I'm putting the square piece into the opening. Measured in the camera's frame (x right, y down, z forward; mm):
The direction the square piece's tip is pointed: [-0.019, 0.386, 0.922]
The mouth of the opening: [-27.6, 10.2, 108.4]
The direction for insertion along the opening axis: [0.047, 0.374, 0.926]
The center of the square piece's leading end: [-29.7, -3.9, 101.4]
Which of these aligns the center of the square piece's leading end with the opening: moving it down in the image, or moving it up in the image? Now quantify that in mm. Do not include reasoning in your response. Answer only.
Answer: 10.4 mm down
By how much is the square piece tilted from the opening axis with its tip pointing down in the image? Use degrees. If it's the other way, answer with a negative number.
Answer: +1
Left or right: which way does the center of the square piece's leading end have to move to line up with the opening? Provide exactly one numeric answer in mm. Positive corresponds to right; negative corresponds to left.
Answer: +1.6
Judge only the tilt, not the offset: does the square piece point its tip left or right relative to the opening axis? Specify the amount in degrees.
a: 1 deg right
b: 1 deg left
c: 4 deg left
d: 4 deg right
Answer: c
